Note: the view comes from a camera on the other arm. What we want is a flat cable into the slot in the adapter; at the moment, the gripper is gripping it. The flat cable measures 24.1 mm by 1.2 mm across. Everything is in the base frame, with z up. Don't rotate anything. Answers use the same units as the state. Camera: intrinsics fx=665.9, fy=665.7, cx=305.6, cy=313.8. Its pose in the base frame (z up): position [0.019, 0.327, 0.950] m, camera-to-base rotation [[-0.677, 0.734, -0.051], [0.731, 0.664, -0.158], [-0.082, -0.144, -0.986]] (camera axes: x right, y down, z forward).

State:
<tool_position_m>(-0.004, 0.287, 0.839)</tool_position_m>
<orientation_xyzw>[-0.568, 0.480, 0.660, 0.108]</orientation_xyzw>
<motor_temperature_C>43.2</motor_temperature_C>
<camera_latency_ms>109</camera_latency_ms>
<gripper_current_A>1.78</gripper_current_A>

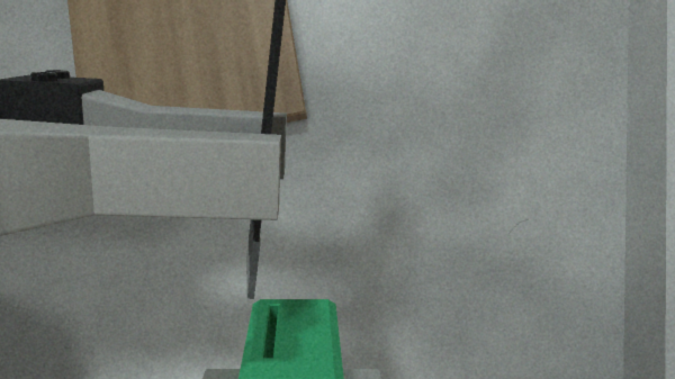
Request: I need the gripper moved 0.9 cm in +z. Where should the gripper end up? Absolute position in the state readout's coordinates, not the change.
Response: (-0.004, 0.287, 0.848)
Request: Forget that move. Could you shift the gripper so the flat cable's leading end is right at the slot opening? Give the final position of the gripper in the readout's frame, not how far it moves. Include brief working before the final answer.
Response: Now at (-0.004, 0.287, 0.839)
Move by (0.004, 0.008, -0.006)
x: -0.004 + 0.004 = 0.000
y: 0.287 + 0.008 = 0.295
z: 0.839 - 0.006 = 0.833
Final answer: (0.000, 0.295, 0.833)
